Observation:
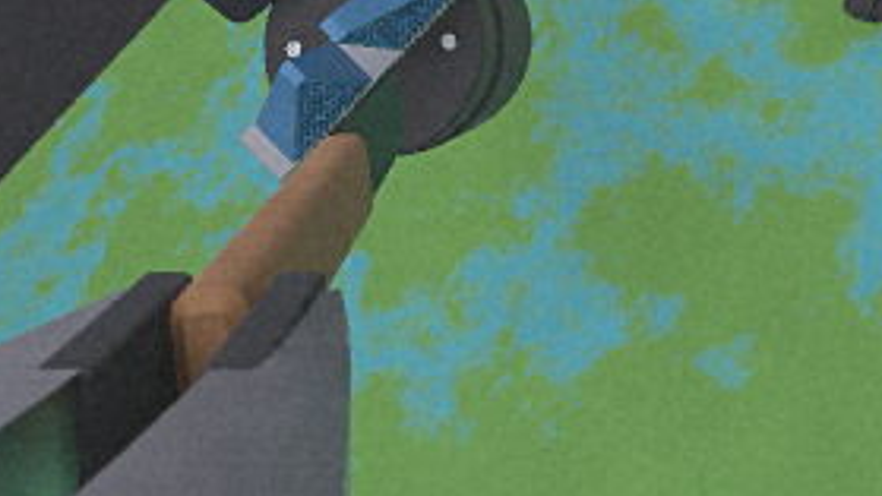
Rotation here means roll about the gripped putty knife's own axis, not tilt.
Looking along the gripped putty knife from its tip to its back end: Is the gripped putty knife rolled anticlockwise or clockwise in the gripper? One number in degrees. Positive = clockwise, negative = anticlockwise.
7
